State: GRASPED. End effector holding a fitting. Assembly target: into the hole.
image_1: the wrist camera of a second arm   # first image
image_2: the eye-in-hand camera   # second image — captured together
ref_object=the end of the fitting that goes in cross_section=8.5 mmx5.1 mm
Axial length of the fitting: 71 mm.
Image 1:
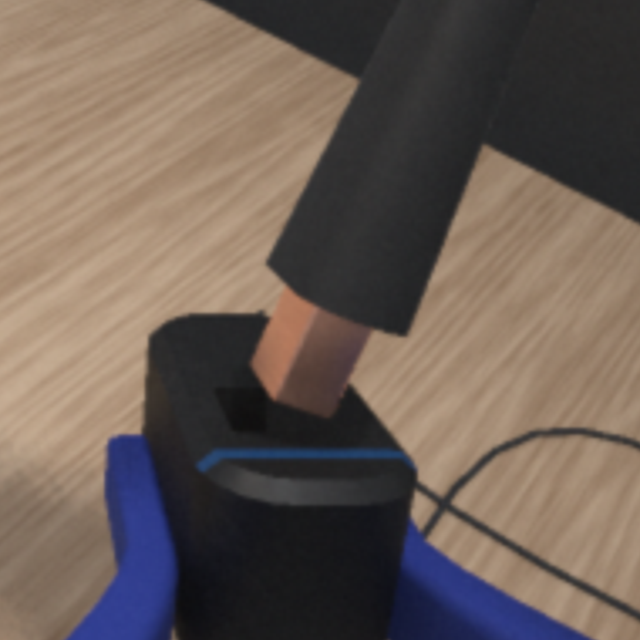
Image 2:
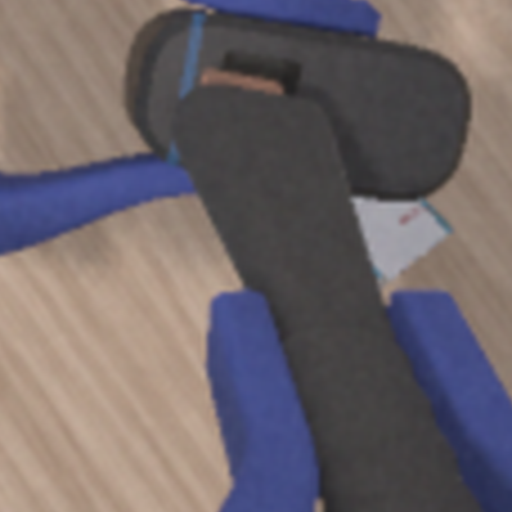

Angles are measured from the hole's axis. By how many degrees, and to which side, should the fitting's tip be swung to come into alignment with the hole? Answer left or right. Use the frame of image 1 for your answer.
16 degrees, right

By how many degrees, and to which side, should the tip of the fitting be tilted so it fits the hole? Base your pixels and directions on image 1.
16° to the right

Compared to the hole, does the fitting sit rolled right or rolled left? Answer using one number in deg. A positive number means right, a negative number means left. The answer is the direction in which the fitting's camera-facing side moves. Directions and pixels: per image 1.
-3

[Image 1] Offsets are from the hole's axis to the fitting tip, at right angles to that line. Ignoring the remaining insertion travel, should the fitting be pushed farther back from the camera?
Yes.

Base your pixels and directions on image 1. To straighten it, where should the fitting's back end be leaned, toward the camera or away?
It should be leaned toward the camera.

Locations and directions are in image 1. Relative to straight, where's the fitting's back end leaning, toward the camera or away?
It's leaning away from the camera.

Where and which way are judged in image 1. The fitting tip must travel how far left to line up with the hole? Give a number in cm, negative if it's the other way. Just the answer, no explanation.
+0.27

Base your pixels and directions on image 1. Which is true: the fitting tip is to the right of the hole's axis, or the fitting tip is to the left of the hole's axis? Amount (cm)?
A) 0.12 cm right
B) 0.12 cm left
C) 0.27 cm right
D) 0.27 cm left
C

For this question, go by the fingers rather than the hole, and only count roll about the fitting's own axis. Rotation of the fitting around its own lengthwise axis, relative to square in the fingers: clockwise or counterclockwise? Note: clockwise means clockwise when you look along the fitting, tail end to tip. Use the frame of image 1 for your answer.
Clockwise
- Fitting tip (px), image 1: (288, 391)
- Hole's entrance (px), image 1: (252, 408)
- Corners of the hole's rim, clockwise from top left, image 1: (211, 386), (270, 386), (298, 433), (233, 432)
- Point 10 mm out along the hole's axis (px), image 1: (264, 300)
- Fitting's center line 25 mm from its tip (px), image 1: (423, 98)
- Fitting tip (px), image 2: (235, 95)
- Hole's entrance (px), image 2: (259, 79)
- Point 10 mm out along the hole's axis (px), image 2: (277, 88)
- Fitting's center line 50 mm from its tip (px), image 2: (349, 381)
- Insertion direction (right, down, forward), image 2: [0.03, -0.12, 0.99]
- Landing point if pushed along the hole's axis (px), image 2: (231, 92)
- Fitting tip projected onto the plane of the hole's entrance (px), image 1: (284, 424)
